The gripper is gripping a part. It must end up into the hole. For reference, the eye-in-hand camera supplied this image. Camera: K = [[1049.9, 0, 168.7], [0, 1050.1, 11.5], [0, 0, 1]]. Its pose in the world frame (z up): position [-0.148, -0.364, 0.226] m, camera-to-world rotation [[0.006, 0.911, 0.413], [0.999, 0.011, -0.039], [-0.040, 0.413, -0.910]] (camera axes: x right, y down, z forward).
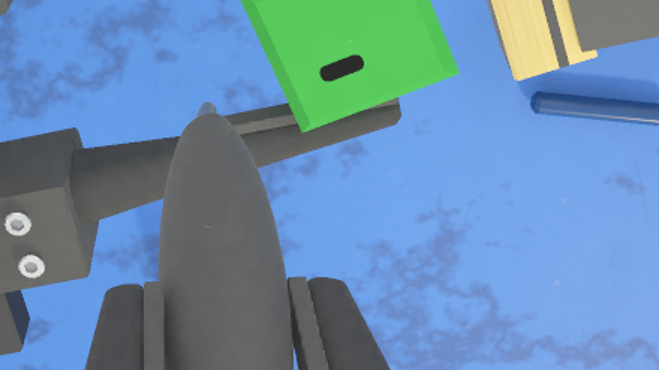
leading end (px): [202, 119]
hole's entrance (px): [341, 68]
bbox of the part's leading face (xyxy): [188, 100, 215, 138]
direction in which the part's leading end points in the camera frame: [-0.02, -0.34, 0.94]
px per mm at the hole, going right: 6.8
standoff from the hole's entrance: 9.3 mm
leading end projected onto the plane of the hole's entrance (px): [204, 91]
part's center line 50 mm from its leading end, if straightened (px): [182, 349]

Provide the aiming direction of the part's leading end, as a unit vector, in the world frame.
[0.08, -0.06, -0.99]

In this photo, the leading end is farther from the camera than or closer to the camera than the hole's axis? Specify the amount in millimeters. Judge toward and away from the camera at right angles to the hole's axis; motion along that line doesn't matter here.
farther, 2.7 mm

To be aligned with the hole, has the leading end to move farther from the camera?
no

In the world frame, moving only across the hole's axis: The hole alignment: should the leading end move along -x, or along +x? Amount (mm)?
-x, 4.4 mm

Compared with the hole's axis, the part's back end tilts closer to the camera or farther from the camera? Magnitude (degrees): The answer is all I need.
closer, 1°

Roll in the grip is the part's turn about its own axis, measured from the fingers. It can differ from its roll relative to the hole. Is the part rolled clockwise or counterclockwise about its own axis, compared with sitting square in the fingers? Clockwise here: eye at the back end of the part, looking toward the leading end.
clockwise

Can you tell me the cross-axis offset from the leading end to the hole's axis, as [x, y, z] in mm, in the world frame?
[-4.4, 20.3, 0.3]

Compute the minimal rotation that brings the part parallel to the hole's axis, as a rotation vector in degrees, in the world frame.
[5, 1, 0]

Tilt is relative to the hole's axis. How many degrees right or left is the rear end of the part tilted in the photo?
5° right.

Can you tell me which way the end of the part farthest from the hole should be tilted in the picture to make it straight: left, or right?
Left

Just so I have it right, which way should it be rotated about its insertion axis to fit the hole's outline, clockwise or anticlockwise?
Clockwise
